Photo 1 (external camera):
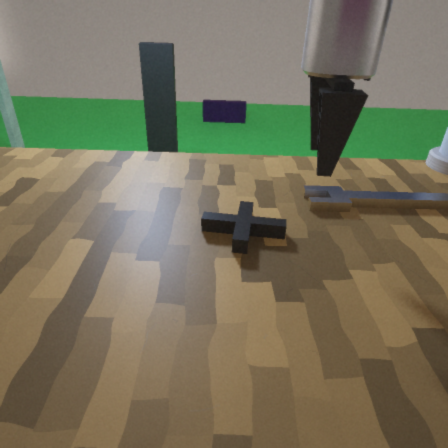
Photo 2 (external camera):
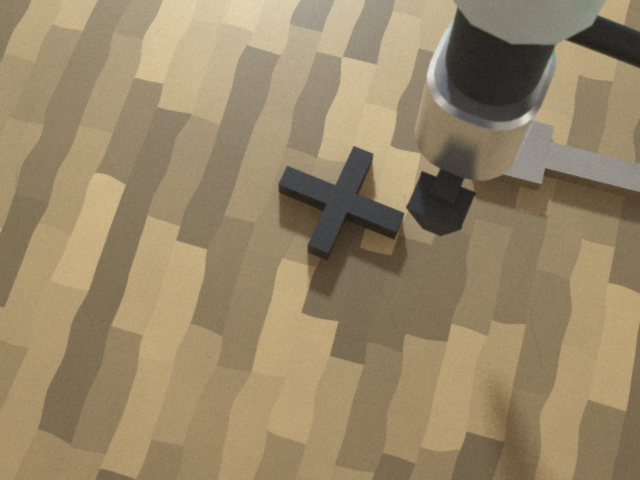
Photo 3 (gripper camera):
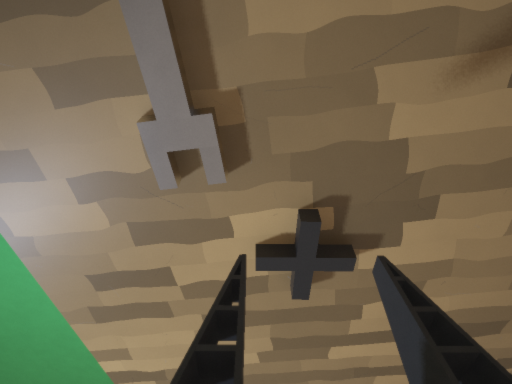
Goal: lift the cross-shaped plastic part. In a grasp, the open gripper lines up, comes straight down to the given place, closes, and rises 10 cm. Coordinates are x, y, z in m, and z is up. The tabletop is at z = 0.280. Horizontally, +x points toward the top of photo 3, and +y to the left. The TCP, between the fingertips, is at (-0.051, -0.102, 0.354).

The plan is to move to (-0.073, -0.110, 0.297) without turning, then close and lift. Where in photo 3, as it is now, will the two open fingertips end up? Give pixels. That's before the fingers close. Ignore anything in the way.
(261, 223) and (352, 223)

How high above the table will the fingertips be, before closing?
0.017 m

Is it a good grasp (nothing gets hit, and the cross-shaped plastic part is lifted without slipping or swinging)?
No

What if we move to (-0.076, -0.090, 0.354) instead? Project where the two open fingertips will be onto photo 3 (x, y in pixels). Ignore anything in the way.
(223, 297) and (341, 297)

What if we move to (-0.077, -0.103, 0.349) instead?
(249, 290) and (363, 291)
